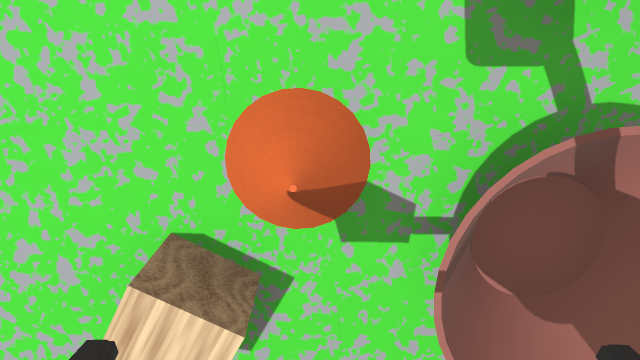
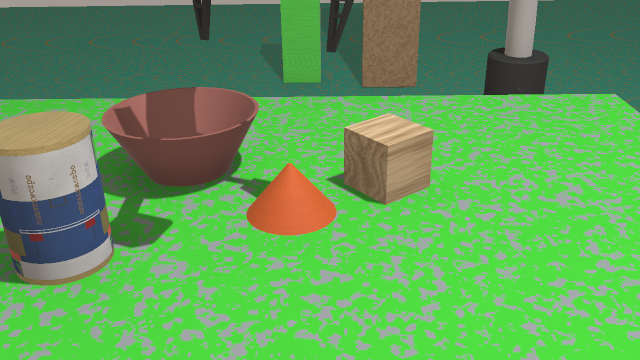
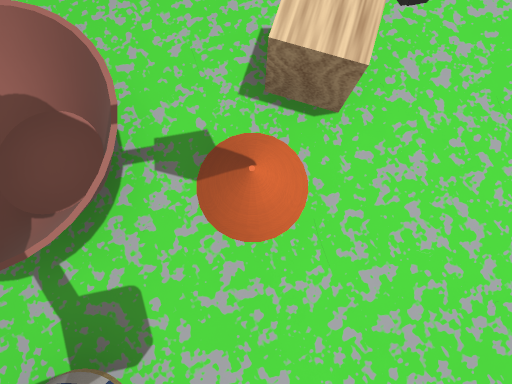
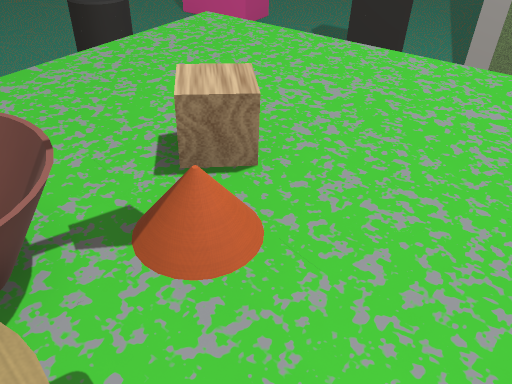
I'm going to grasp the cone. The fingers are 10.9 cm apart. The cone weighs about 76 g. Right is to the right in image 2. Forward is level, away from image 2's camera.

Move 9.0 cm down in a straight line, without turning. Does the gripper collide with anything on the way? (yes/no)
yes
